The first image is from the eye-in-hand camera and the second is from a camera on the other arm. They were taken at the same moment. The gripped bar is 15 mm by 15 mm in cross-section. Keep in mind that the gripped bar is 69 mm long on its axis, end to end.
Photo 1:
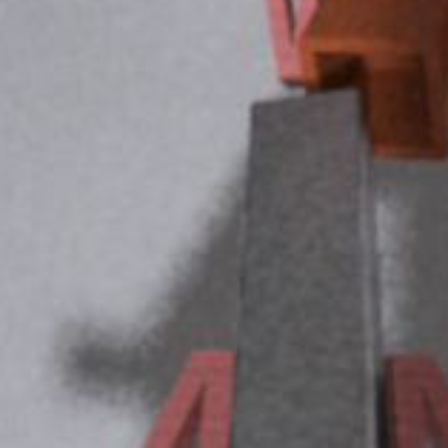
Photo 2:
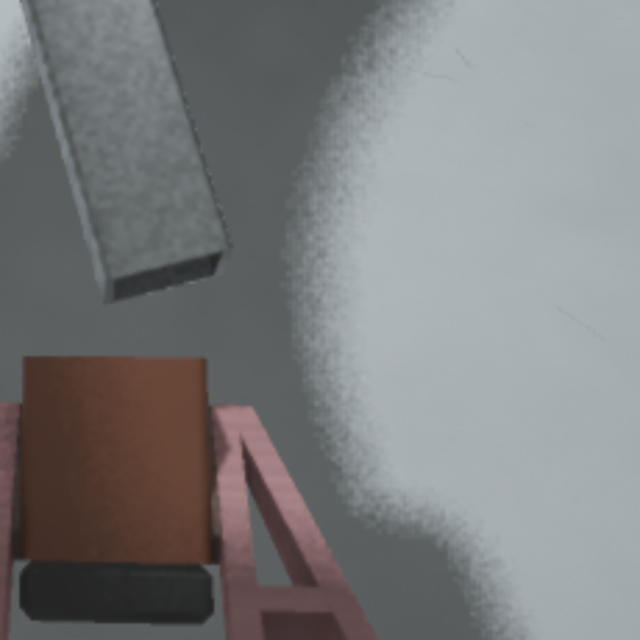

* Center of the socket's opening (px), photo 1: (374, 99)
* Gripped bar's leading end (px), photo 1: (312, 140)
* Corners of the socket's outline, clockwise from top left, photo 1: (313, 50), (423, 54), (434, 148), (327, 142)
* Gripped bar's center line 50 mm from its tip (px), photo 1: (312, 420)
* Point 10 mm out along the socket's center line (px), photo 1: (356, 141)
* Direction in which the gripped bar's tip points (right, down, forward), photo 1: [0.08, -0.54, 0.84]
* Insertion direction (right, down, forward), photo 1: [0.34, -0.52, 0.78]
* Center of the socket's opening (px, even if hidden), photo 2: (114, 366)
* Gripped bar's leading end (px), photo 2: (166, 277)
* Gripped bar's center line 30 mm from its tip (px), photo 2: (97, 46)
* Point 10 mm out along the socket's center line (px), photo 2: (113, 280)
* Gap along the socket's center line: 10.3 mm
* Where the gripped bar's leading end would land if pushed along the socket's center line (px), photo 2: (167, 367)
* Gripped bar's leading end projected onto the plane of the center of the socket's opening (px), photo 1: (332, 97)
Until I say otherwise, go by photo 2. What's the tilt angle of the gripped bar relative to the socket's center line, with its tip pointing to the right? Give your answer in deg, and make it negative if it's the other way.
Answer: +15
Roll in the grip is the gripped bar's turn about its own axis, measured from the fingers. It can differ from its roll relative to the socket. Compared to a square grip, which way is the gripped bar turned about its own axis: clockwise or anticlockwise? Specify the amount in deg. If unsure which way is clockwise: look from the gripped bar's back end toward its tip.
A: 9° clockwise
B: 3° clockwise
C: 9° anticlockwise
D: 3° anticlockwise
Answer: C
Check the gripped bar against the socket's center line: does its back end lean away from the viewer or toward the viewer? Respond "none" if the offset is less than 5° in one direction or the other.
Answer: none
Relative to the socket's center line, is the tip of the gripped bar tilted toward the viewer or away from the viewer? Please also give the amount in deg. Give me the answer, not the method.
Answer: Toward, 2°
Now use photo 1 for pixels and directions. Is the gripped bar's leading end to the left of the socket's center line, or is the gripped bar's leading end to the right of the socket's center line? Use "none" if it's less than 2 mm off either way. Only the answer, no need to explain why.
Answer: Left
